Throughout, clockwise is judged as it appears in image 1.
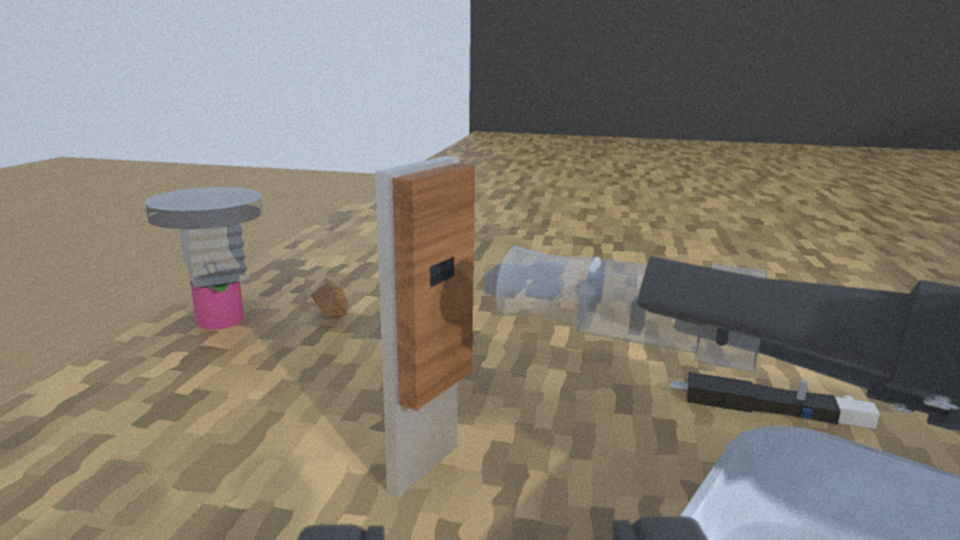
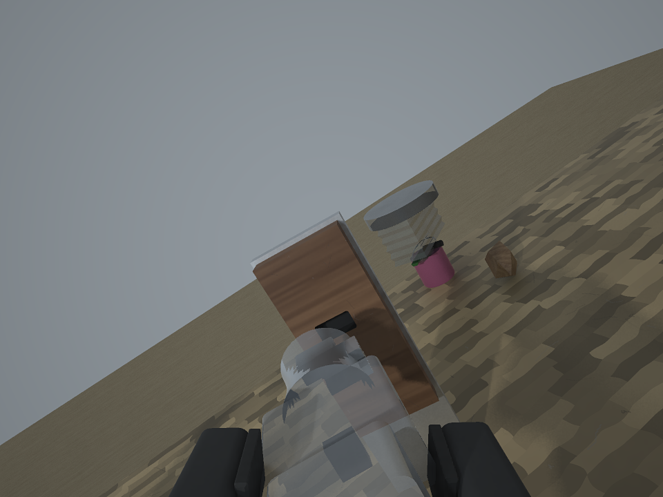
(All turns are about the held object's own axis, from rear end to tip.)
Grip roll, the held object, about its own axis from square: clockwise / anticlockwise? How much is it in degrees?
Anticlockwise, 26.2 degrees
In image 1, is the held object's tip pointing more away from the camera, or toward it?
Away
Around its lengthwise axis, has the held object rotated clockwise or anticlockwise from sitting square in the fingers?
Anticlockwise
